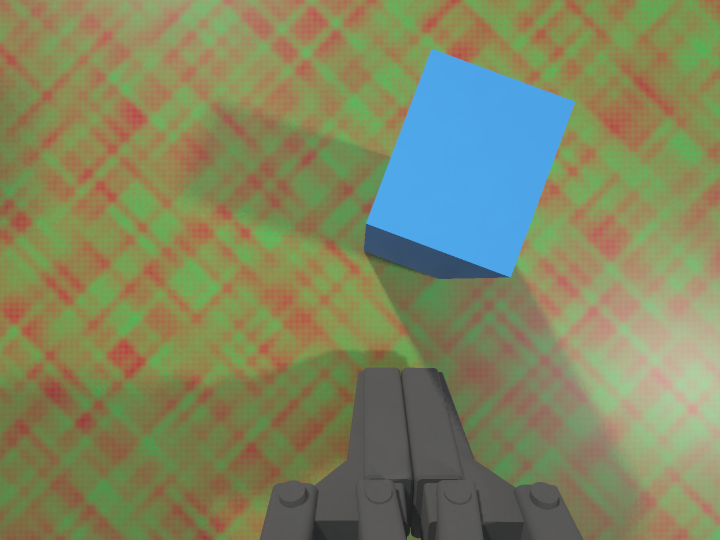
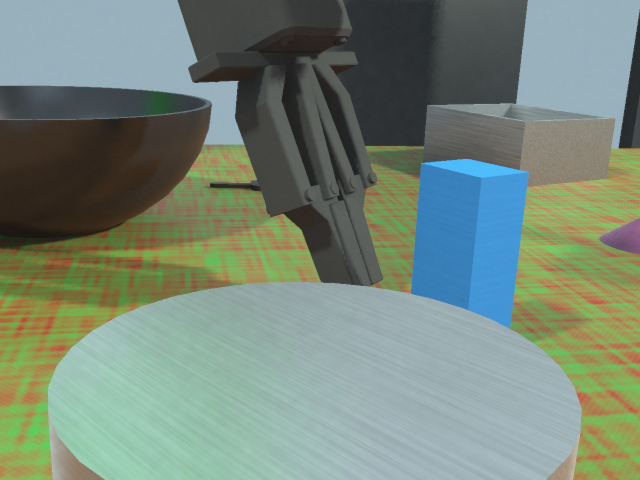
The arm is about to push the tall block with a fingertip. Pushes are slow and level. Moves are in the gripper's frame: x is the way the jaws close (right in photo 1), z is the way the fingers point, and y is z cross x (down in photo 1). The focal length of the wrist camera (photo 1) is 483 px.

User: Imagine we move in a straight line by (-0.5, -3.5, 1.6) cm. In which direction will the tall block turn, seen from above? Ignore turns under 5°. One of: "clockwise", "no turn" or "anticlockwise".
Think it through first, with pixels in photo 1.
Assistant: The push goes from (399, 393) to (380, 244).
In photo 1, it goes mostly up.
The center of mass is at (436, 199). Projected to the push's height, it's at (422, 214).
The push's line passes left of the center of mass.
Pushing up, left of the center of mass, turns it clockwise.
Answer: clockwise

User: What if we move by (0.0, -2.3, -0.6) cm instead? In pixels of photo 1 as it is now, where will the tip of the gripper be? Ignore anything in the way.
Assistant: (405, 329)

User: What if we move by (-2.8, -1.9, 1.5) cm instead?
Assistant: (293, 298)

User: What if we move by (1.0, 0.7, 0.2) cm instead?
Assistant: (435, 411)

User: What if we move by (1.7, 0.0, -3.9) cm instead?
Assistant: (506, 530)
